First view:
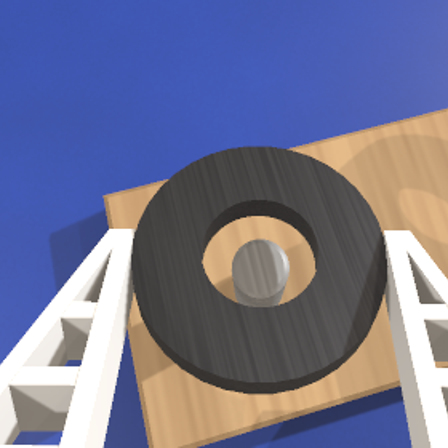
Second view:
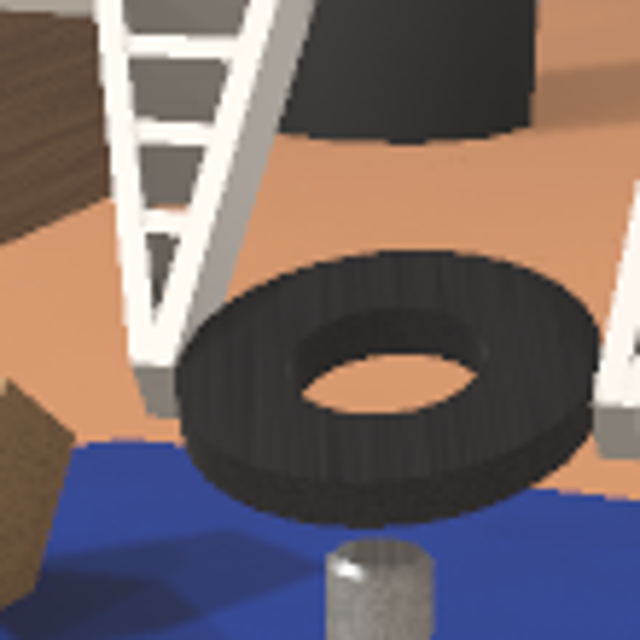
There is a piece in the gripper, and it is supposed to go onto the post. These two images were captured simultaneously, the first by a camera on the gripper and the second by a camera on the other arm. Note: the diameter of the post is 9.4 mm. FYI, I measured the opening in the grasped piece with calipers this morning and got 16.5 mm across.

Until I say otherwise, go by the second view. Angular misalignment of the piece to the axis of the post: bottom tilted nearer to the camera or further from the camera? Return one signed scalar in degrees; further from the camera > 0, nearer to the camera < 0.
16

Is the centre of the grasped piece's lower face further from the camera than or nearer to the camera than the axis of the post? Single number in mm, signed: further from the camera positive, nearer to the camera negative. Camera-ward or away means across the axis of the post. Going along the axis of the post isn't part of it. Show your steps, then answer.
Bottom at (390, 407), post at (379, 552)
Gap along the axis ≈ 12.3 mm
Pushed straight on, it lands at (388, 546)
Its miss has a component of 6.3 px further from the camera
Scale that way ≈ 3.82 px/mm
Offset = 6.3 / 3.82 = 1.6 mm
Answer: 1.6

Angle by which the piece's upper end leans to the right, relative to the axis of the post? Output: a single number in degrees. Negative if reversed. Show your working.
Bottom at (390, 407)
10 mm back along its center line: (381, 302)
If it were straight, that would be at (393, 288)
The difference has a component of 11.5 px to the left
At about 12.13 px/mm, that's 11.5 / 12.13 = 0.9 mm
Its upper end leans asin(0.9 / 10) = 5° that way, so its bottom points to the right
Answer: -5
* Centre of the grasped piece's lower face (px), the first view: (259, 266)
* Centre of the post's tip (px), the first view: (260, 267)
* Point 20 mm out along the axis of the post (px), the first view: (262, 243)
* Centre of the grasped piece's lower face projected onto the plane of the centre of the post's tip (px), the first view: (258, 278)
